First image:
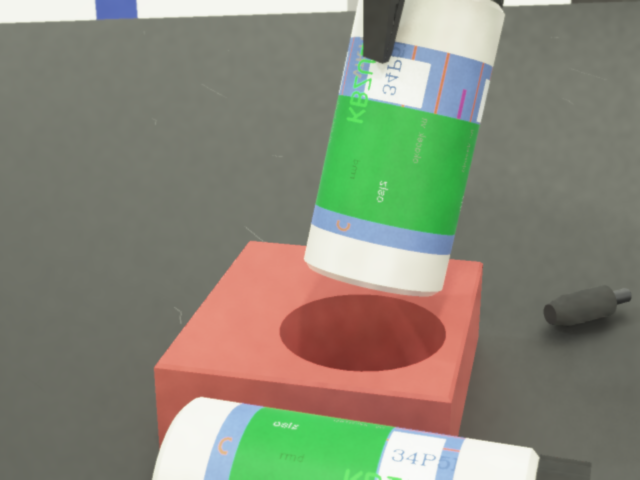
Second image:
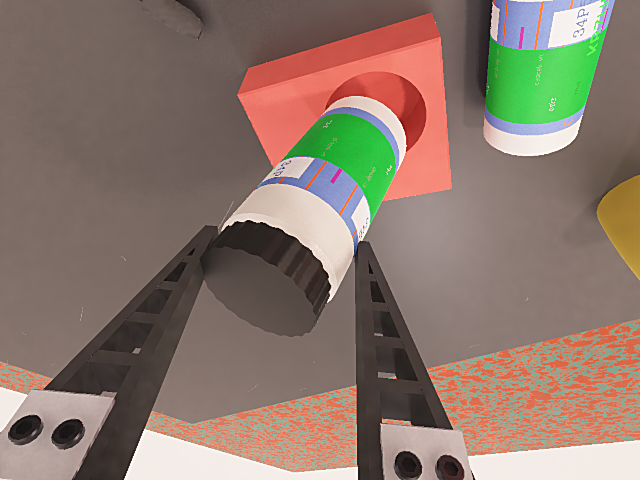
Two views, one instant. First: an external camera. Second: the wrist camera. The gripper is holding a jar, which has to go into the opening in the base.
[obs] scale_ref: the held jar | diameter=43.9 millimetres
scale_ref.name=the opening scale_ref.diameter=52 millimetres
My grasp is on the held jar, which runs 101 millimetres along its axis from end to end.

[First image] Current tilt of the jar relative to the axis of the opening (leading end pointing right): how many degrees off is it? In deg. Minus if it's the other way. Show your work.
Leading end at (371, 279)
50 mm back along its center line: (406, 121)
If it were straight, that would be at (374, 124)
The difference has a component of 32.5 px right
At about 3.34 px/mm, that's 32.5 / 3.34 = 9.7 mm
Its rear end leans asin(9.7 / 50) = 11° that way, so its leading end points left
Answer: -11
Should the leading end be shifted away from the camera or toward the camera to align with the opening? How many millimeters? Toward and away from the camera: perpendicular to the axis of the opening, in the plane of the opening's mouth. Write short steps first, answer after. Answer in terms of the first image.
The first image: leading end at (371, 279), opening at (362, 330)
The second image: leading end at (362, 138), opening at (374, 122)
Let g be the gap along the axis, d the offset away from the first image's camera, and s the offset to the right in the first image
s ≈ 2.6 mm
In the first image it looks 15.8 mm out along the axis: 0.89 g + 0.46 d = 15.8
In the second image it looks -5.9 mm across the axis (right is positive): -0.94 d - 0.33 s = -5.9
Solving: g = 15.0 mm, d = 5.4 mm
Answer: toward, 5.4 mm
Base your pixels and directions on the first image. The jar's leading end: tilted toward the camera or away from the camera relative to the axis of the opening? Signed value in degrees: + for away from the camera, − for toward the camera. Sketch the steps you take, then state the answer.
If it were straight, the jar would be seen about 65° from end-on
It's seen about 82° from end-on
Its rear end leans 82 - 65 = 17° away from the camera, so its leading end points toward the camera
Answer: -17
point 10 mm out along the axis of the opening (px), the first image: (363, 301)
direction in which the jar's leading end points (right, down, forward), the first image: [-0.21, 0.97, 0.12]
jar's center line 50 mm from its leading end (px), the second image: (320, 199)
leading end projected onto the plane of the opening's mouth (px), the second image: (362, 122)
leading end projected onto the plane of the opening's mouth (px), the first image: (370, 322)
